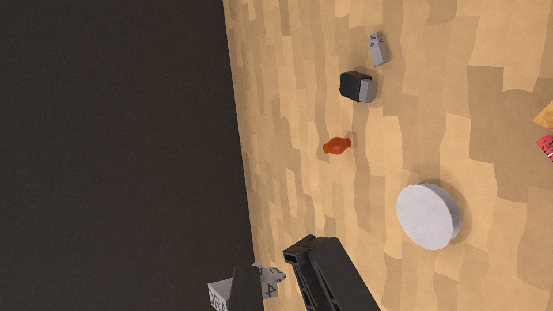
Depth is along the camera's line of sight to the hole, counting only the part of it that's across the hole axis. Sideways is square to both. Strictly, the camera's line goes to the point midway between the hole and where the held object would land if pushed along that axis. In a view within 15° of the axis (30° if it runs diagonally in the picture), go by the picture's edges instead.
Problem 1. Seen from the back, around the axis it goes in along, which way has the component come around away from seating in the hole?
Clockwise

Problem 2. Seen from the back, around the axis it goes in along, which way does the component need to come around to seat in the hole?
Counterclockwise

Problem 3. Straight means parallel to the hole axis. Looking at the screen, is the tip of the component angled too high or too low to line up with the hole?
Too high

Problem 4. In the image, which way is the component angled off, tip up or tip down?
Tip up

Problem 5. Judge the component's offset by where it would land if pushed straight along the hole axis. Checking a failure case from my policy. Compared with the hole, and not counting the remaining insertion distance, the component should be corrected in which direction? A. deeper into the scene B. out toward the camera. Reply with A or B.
A

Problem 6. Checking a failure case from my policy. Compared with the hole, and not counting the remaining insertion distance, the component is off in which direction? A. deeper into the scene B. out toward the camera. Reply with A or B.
B

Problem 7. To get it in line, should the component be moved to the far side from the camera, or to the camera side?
To the far side from the camera, 12.1 mm.

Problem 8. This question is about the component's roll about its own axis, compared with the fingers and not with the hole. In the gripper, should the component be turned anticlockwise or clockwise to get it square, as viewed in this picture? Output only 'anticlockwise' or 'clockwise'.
clockwise

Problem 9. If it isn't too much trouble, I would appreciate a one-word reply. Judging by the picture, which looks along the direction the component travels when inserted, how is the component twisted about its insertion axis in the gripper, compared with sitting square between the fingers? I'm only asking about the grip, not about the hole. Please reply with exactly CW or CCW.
CCW

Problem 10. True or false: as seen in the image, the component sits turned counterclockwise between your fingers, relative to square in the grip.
True

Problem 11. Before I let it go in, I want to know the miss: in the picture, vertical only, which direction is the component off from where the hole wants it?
Down

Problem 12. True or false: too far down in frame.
True

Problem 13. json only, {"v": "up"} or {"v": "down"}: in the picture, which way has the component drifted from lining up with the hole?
{"v": "down"}

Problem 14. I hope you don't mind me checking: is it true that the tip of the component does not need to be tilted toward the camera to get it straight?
No
